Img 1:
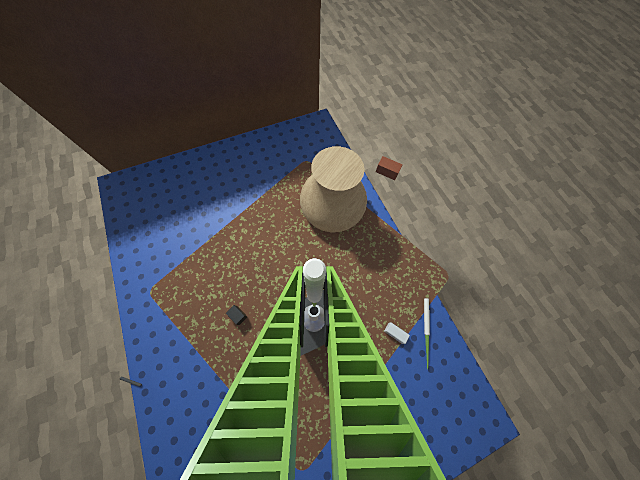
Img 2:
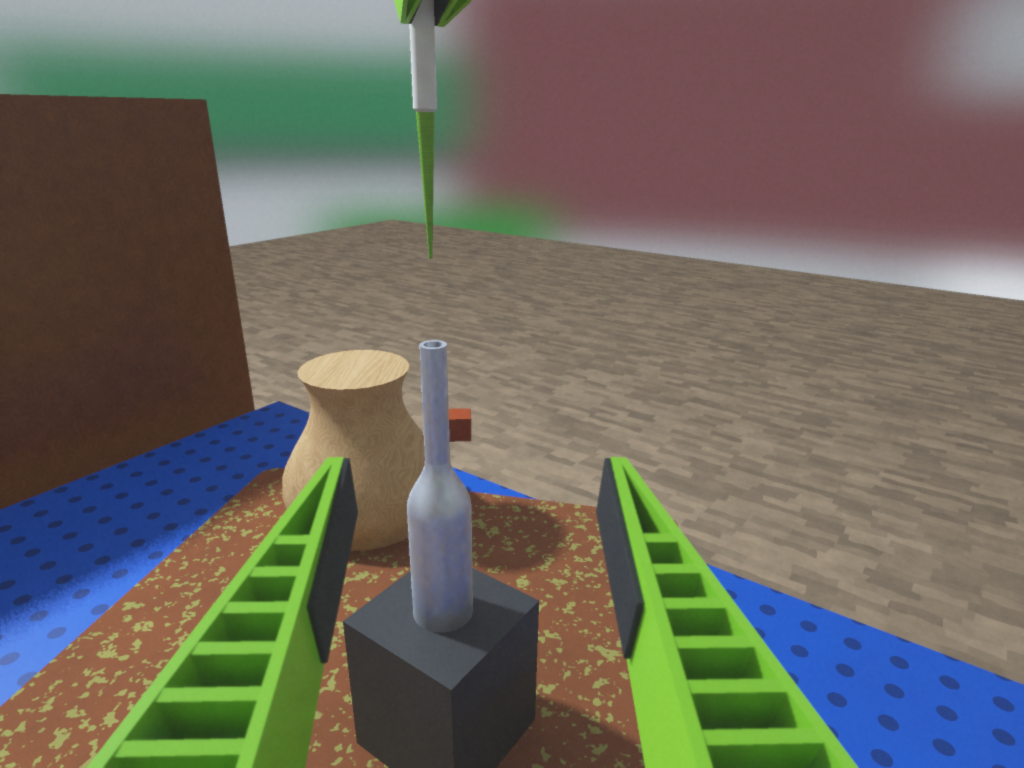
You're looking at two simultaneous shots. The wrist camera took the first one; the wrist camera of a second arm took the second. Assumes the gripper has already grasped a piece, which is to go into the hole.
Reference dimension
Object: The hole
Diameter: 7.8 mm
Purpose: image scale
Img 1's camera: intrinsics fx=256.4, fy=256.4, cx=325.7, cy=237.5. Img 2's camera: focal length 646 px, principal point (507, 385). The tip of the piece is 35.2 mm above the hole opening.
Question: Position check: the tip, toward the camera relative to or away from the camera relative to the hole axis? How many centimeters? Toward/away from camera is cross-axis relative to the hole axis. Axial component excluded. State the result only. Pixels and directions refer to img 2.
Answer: Toward, 0.01 cm
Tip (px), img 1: (314, 306)
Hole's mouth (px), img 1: (314, 310)
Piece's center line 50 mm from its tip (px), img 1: (314, 296)
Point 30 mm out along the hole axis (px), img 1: (314, 306)
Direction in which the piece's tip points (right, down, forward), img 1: [-0.04, 0.37, 0.93]
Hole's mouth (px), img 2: (433, 344)
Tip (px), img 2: (430, 258)
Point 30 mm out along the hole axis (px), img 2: (430, 271)
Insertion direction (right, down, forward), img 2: [-0.01, 0.92, 0.39]
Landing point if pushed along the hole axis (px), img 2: (433, 344)
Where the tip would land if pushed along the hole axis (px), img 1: (314, 310)
